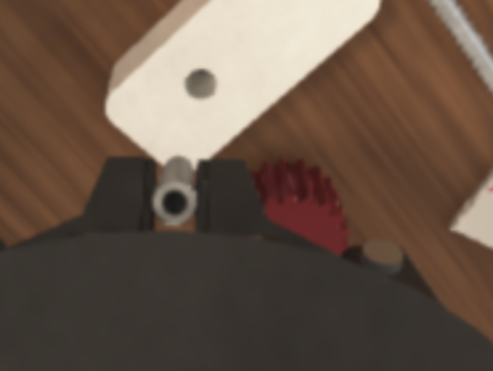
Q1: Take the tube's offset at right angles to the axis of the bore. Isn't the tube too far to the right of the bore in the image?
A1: No
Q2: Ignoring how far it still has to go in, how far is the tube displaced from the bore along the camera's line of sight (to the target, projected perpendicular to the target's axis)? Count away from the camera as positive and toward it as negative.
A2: +3.1 mm
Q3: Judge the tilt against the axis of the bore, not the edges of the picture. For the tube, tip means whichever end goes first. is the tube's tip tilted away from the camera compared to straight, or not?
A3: yes
